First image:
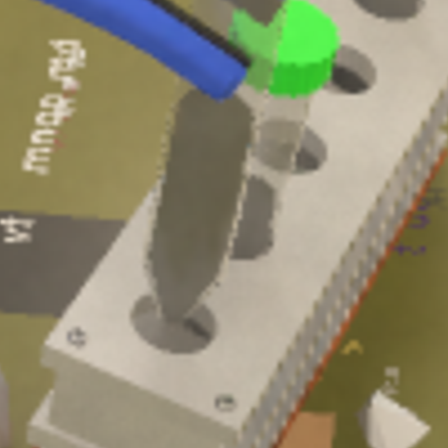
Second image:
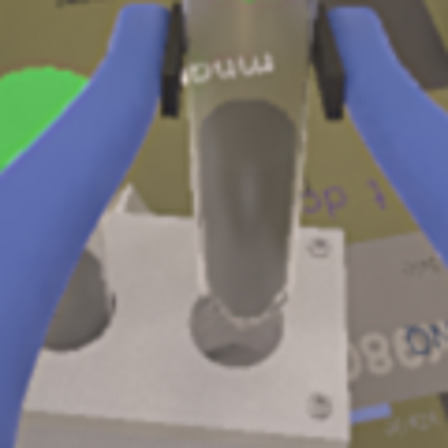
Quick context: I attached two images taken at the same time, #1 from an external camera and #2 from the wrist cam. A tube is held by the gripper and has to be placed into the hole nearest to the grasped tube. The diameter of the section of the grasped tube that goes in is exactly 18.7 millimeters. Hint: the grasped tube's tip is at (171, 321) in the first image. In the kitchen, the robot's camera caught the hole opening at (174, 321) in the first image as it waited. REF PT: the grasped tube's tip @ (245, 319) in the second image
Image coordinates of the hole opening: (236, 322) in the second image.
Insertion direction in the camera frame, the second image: [-0.02, 0.79, 0.62]
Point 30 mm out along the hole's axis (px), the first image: (199, 220)
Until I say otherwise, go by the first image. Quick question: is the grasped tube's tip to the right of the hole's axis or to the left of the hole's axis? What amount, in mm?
0.6 mm left
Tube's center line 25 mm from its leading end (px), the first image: (190, 234)
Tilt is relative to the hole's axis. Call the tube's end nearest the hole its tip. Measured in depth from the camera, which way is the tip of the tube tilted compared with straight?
Toward the camera
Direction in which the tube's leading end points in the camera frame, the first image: [-0.18, 0.60, 0.78]
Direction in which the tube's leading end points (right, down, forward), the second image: [0.01, 0.77, 0.64]
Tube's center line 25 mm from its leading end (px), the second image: (246, 248)
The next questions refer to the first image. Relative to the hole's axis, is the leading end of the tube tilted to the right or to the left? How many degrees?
1 degree right
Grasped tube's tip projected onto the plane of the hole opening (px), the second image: (245, 324)
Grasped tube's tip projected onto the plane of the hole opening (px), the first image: (170, 326)
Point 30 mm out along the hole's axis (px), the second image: (241, 232)
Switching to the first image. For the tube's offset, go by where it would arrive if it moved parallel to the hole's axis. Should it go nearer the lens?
No
